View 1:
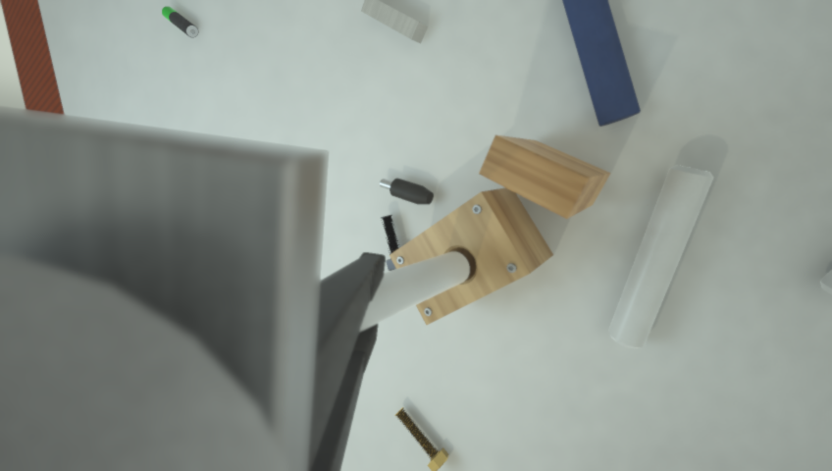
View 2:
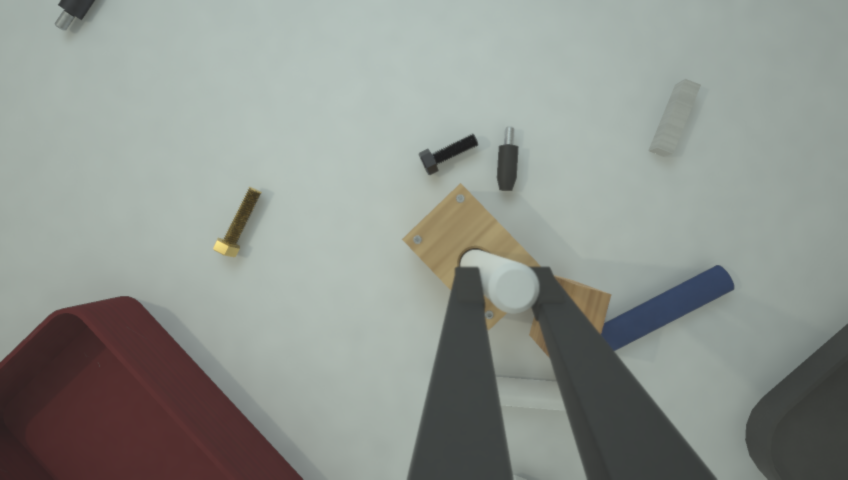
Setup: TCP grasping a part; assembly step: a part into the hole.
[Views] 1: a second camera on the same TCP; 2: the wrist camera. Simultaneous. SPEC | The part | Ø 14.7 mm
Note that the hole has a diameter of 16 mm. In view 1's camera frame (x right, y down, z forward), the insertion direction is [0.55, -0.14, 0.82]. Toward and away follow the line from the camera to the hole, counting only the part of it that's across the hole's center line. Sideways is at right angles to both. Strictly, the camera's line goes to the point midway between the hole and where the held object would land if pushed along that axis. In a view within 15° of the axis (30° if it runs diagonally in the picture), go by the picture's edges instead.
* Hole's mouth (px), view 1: [459, 265]
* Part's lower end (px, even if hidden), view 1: [456, 267]
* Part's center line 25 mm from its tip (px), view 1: [427, 278]
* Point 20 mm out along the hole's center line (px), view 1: [436, 275]
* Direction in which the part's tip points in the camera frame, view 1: [0.55, -0.09, 0.83]
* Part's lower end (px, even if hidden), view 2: [475, 264]
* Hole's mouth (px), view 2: [475, 264]
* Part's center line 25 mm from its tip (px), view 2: [483, 270]
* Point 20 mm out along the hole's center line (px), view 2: [480, 268]
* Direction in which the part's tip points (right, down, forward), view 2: [-0.02, 0.01, 1.00]
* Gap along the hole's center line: 2.3 mm
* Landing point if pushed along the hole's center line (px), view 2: [474, 264]
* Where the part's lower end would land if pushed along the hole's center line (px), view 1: [459, 265]

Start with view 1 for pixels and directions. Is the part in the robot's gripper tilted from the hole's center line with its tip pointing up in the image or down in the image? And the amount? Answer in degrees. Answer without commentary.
2° down

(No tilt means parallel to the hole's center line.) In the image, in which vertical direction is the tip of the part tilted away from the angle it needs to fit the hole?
Down

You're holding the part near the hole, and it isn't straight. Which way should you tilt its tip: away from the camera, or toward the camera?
toward

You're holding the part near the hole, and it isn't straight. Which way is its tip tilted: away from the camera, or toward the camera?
away

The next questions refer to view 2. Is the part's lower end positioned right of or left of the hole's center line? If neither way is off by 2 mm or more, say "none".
none
